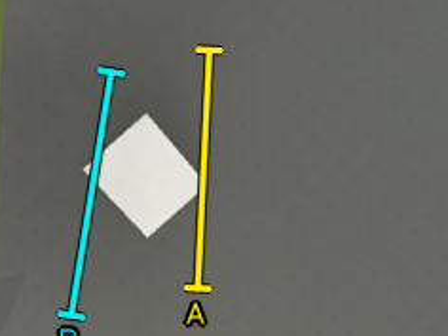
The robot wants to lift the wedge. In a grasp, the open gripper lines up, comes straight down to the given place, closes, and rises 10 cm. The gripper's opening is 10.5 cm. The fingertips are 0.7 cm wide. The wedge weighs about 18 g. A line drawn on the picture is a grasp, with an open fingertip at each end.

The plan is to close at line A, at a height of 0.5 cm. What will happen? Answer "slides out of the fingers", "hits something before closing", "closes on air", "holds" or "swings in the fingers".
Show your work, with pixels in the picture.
Open fingertips: [197, 288] and [209, 50]
Way in: clear.
The fingers overlap it by 0.3 cm from their tips.
They meet a corner or a slope.
That's too steep for friction to hold.
Answer: slides out of the fingers
